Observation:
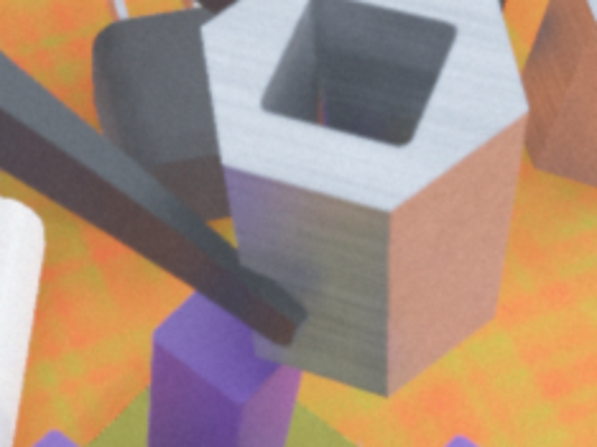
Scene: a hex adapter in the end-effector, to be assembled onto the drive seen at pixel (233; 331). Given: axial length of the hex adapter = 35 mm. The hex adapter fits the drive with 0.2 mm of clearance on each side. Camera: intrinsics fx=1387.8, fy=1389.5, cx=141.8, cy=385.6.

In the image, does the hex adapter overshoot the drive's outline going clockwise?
No.
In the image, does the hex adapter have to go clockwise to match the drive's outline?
Yes.
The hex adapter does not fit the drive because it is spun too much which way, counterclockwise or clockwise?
counterclockwise
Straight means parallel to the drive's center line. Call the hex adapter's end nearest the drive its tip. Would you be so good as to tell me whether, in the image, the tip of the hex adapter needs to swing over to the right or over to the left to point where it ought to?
It needs to swing 9° over to the left.
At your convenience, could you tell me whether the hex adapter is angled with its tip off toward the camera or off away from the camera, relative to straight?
Away
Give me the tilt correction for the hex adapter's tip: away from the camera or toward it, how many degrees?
Toward the camera, 5°
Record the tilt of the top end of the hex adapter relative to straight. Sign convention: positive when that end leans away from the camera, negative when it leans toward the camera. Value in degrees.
-5°
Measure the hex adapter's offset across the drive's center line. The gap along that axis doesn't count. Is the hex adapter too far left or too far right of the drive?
right
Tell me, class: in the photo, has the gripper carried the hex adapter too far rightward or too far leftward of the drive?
It has carried it too far rightward.
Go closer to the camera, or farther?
Closer.
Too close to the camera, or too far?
Too far.
